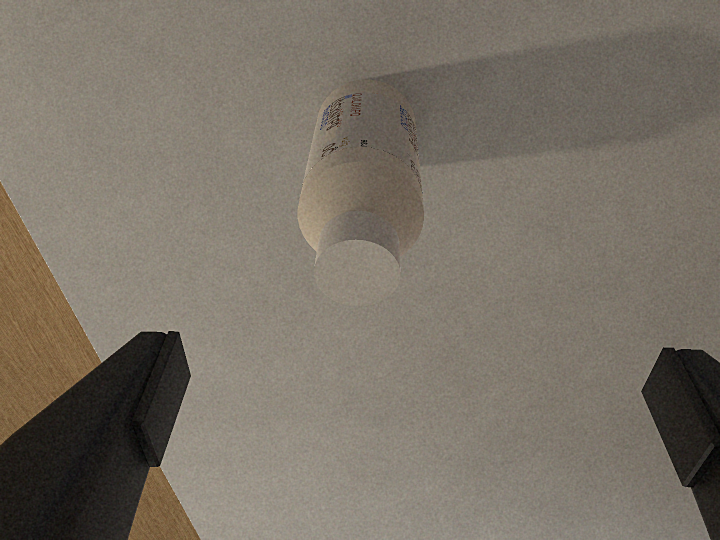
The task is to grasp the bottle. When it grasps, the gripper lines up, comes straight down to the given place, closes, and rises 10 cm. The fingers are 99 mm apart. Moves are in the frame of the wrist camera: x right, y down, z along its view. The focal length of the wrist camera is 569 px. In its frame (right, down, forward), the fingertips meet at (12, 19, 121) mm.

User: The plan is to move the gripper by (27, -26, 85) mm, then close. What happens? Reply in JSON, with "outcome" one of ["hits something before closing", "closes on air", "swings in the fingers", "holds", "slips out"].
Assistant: {"outcome": "hits something before closing"}

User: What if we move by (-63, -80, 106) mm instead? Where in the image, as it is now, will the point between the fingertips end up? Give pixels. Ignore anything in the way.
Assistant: (231, 119)
